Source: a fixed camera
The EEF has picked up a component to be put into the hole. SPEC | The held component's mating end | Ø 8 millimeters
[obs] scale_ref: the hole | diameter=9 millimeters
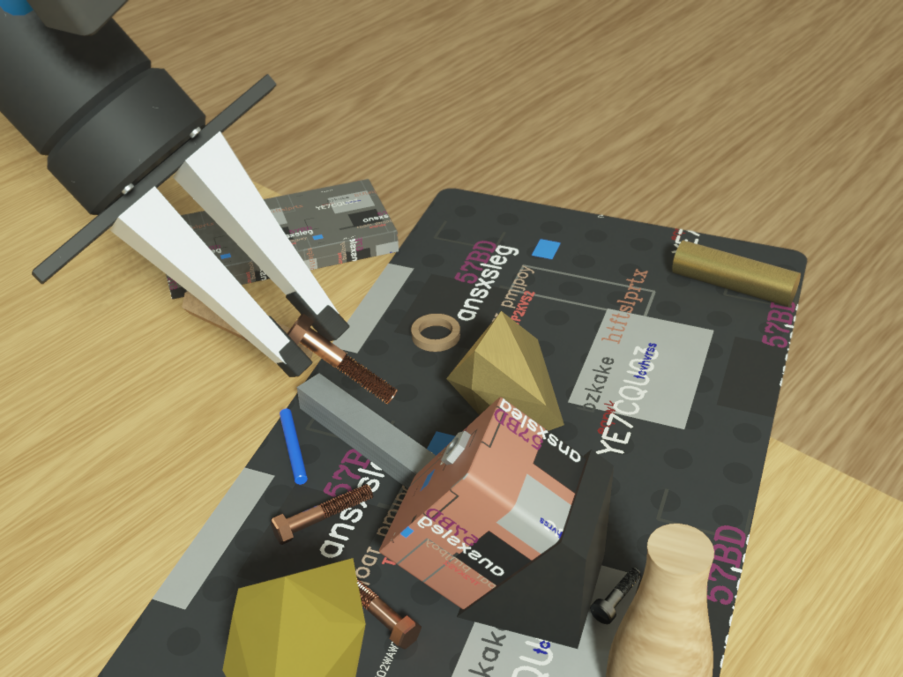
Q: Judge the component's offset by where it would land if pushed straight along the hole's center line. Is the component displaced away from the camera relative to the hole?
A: No
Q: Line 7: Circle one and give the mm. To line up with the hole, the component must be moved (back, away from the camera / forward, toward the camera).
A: Back, away from the camera, 13 mm
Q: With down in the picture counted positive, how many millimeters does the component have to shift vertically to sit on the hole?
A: 2 mm
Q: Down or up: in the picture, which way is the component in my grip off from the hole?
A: up
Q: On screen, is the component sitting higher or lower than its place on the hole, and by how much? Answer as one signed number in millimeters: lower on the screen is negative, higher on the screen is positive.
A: +2 mm
